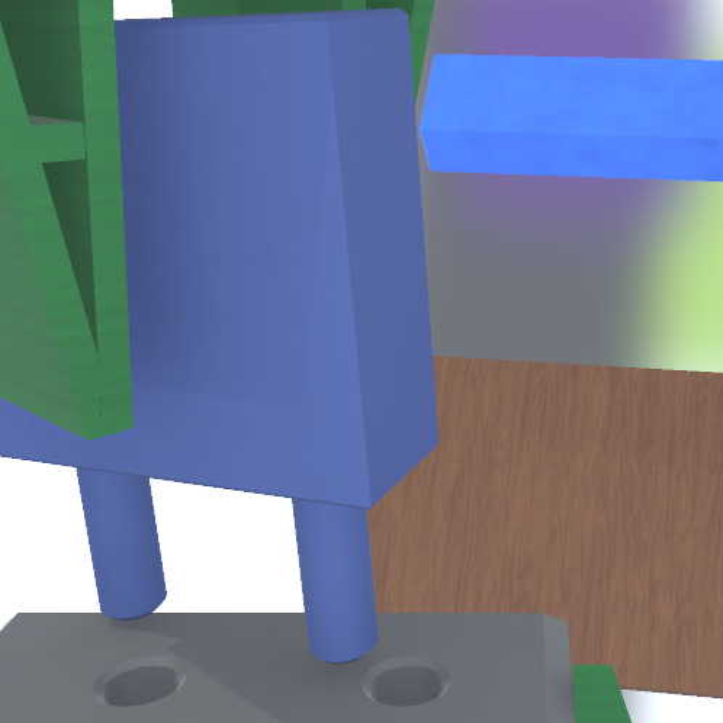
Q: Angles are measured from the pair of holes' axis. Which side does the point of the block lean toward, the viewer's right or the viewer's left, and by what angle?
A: The viewer's right, 3°
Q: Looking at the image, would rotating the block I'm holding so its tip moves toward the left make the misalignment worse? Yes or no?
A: No
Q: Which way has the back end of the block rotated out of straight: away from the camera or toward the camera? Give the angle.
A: Toward the camera, 2°
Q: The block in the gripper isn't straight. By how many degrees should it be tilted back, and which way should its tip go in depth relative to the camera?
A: 2°, tip toward the camera
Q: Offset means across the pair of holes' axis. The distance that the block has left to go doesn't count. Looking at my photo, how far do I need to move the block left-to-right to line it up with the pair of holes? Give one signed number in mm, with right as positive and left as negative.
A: +2.6 mm
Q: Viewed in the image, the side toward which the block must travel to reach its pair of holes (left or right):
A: Right
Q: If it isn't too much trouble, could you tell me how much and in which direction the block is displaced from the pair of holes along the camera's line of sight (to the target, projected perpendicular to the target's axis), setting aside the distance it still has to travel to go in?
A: 6.8 mm away from the camera
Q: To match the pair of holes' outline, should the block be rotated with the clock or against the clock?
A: against
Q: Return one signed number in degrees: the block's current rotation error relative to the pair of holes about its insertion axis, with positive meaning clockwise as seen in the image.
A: 21
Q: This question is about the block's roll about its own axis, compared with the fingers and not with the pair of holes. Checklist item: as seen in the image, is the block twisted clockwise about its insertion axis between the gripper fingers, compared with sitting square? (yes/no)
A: No
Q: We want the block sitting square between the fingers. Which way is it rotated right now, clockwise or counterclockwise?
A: Right now it's rotated counterclockwise, by 19°.
